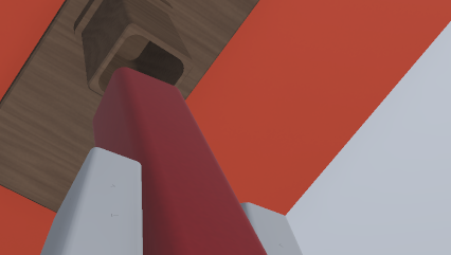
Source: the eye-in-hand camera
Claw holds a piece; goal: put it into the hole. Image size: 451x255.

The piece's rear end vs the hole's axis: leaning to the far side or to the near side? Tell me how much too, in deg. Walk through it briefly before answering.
If it were straight, the piece would be seen about 25° from end-on
It's seen about 20° from end-on
Its rear end leans 25 - 20 = 5° to the near side, so its tip points to the far side
Answer: near side, 5°

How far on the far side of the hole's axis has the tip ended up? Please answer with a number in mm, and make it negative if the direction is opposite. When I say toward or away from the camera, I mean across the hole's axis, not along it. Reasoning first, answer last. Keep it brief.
Tip at (136, 109), hole at (141, 75)
Gap along the axis ≈ 22.3 mm
Pushed straight in, it lands at (125, 69)
Its miss has a component of 10.0 px to the near side
Scale that way ≈ 3.99 px/mm
Offset = 10.0 / 3.99 = 2.5 mm
Answer: -2.5

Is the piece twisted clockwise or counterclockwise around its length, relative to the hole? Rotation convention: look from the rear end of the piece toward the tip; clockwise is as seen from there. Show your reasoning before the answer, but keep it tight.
Across its tip, its midline runs from (104, 96) to (167, 121)
Matched to the hole, that would run from (107, 91) to (164, 126)
So it's rolled about 10° counterclockwise
Answer: counterclockwise

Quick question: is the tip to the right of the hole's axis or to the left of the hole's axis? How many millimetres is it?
left, 3.1 mm
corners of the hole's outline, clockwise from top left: (132, 29), (189, 65), (150, 118), (93, 85)
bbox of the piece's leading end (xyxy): [91, 65, 182, 150]
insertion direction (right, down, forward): [-0.13, -0.43, 0.90]
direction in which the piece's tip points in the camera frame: [-0.12, -0.35, 0.93]
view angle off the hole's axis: 22°
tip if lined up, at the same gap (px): (154, 115)
